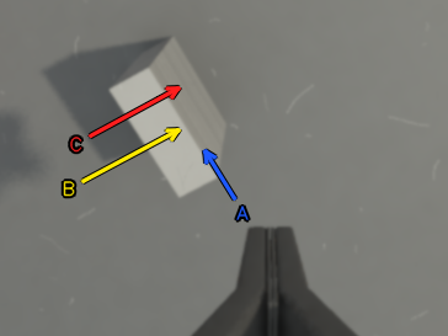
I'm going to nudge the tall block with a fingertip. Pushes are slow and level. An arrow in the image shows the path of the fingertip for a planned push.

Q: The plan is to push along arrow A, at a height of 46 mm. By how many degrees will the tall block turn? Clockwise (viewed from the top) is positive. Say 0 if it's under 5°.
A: 0
